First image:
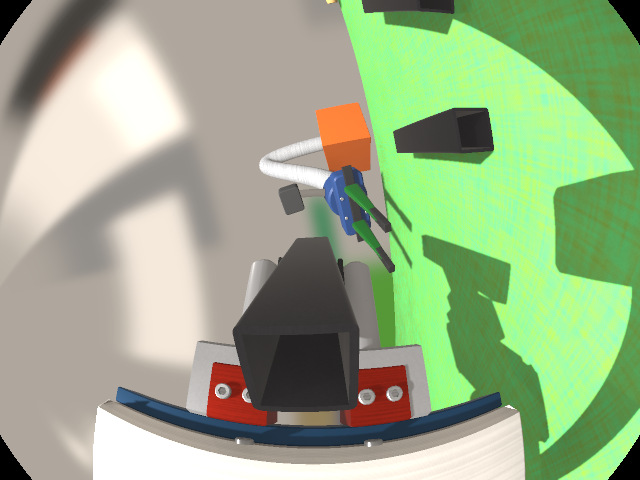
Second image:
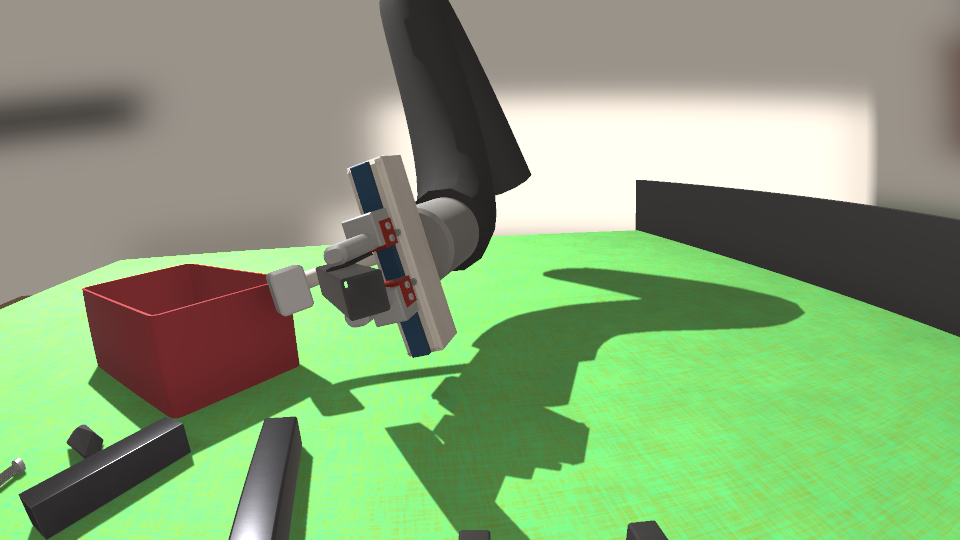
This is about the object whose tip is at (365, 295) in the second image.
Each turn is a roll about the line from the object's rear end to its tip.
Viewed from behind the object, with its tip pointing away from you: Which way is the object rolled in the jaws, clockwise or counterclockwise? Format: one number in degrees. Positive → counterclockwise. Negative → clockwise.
5
